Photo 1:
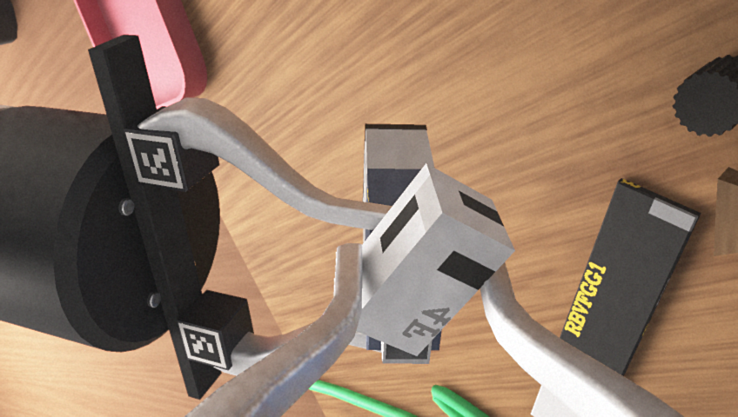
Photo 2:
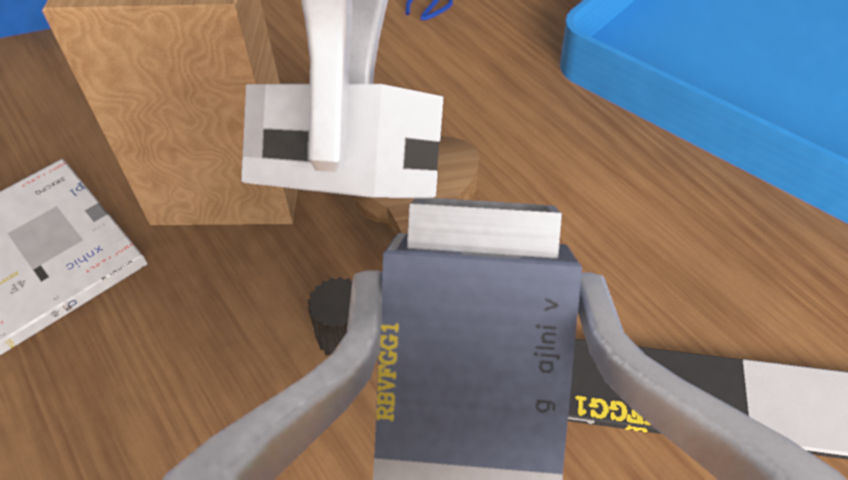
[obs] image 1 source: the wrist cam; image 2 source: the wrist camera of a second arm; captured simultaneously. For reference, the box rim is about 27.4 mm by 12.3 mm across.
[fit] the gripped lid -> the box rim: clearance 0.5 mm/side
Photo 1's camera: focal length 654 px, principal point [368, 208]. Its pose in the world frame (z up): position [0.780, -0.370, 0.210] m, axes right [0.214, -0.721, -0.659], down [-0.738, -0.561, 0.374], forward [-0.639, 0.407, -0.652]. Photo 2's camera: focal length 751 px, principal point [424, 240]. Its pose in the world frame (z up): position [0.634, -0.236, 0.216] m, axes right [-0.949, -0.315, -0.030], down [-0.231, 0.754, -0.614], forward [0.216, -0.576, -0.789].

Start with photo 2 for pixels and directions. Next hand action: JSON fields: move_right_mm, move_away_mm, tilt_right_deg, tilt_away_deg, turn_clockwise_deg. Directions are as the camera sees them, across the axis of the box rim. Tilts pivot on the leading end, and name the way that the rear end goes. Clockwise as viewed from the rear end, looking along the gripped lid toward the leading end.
{"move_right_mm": 28.2, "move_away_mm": -1.8, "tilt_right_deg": -1, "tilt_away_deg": -4, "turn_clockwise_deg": -32}
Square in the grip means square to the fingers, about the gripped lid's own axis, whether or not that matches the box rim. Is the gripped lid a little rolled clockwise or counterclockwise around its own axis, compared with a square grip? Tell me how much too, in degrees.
Clockwise, 32 degrees
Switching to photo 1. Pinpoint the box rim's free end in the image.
[409, 324]
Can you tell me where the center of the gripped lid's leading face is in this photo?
[414, 235]
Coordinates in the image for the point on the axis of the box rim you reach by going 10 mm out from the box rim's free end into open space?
[412, 354]
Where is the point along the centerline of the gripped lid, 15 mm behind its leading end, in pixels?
[425, 278]
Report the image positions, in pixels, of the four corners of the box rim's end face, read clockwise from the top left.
[387, 282], [438, 282], [429, 363], [382, 363]
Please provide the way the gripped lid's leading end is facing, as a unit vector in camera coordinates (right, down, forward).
[-0.09, -0.55, 0.83]
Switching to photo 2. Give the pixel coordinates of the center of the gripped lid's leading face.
[337, 189]
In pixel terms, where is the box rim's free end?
[484, 204]
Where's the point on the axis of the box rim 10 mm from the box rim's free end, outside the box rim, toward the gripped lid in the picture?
[488, 151]
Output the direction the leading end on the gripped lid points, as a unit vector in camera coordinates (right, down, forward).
[-0.07, 0.99, 0.10]
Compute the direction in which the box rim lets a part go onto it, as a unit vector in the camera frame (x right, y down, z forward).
[-0.05, 0.98, 0.17]
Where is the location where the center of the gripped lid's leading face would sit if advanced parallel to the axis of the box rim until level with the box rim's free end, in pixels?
[336, 195]
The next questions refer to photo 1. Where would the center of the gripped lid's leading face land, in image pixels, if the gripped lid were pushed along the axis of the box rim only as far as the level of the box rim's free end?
[414, 232]
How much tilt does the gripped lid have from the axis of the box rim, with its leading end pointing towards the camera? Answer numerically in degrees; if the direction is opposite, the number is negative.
1
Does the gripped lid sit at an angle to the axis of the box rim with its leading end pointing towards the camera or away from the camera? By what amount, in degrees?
Towards, 1 degree
